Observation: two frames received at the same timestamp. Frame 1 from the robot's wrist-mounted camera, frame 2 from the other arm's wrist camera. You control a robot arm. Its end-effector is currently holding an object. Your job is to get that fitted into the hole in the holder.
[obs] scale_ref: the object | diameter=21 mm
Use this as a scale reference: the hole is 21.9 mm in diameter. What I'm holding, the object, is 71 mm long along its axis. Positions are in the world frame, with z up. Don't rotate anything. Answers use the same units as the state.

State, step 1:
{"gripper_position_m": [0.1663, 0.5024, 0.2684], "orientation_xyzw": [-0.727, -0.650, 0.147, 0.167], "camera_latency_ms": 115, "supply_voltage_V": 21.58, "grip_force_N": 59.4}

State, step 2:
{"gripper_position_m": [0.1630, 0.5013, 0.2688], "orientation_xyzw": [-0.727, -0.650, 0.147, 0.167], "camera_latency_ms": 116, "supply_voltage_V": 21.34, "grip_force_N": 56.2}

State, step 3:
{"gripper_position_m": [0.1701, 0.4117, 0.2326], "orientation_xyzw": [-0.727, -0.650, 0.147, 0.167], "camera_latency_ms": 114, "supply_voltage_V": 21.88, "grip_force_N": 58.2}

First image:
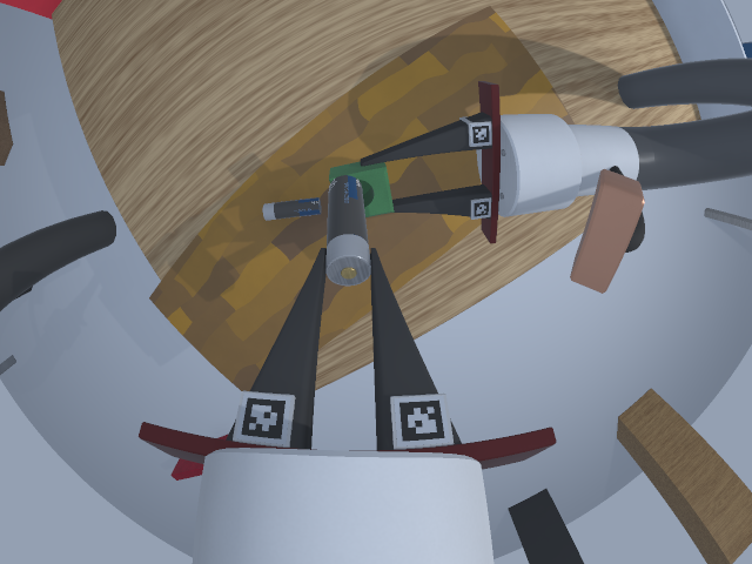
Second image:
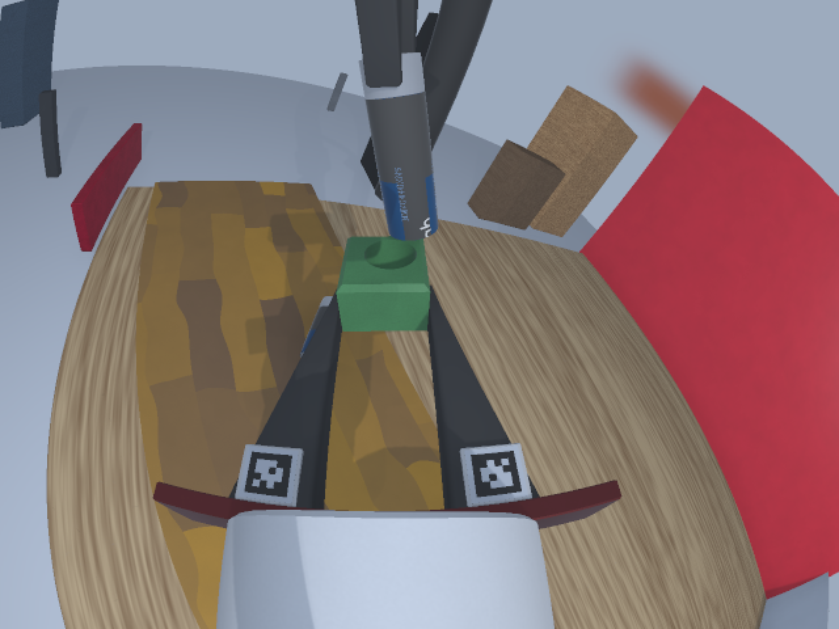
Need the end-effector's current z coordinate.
0.2326 m
